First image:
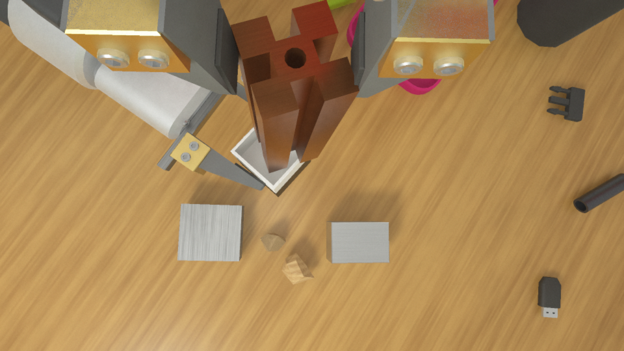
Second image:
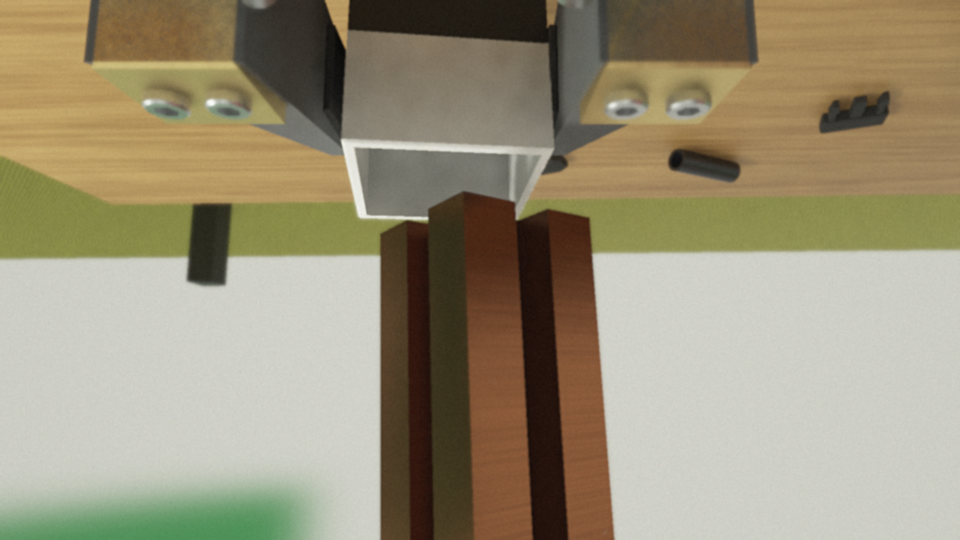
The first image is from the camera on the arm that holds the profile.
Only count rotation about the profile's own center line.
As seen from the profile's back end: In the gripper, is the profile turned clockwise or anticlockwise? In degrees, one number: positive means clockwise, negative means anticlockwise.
-20
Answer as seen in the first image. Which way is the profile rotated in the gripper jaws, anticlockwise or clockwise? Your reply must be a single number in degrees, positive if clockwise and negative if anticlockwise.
-20
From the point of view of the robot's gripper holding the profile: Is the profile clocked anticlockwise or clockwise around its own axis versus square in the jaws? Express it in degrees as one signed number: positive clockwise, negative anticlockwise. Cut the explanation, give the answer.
-20
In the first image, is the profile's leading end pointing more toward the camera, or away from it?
away
